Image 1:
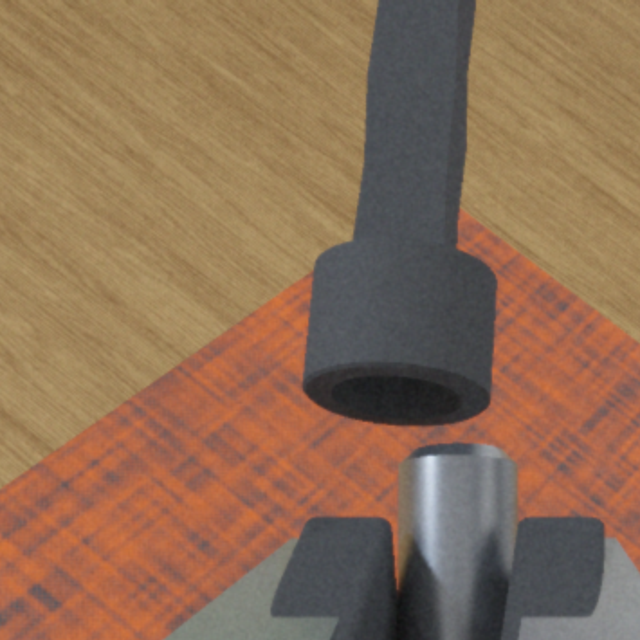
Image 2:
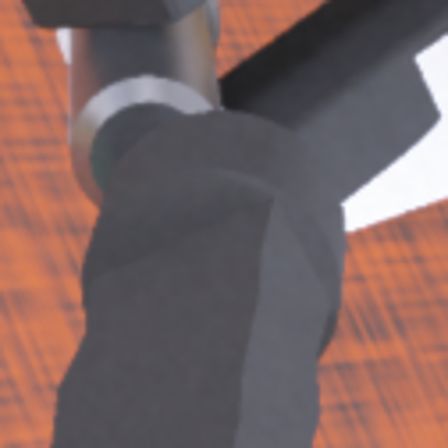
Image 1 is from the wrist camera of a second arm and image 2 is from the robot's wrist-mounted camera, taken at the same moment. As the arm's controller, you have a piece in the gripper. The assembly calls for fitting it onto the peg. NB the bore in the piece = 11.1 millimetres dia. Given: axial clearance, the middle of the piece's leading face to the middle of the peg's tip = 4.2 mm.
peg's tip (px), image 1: (458, 451)
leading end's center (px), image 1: (397, 398)
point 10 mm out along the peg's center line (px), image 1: (458, 339)
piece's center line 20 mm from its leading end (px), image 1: (413, 185)
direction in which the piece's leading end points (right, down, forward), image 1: [-0.03, 0.96, -0.30]
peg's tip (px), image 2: (149, 158)
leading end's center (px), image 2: (224, 227)
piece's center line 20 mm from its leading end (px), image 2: (199, 349)
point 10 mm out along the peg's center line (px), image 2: (153, 212)
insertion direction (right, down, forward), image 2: [-0.12, -0.44, 0.89]
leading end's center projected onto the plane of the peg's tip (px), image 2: (220, 204)
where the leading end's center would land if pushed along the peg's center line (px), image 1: (396, 446)

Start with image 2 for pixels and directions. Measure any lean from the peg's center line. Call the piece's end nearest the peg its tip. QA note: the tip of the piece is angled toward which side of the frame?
Right

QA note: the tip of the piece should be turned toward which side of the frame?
Left

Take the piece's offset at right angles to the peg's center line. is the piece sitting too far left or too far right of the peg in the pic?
too far right

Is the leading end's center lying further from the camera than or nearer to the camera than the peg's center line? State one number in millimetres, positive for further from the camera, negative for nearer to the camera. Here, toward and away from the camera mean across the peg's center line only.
4

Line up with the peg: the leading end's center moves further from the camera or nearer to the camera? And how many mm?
4 mm nearer
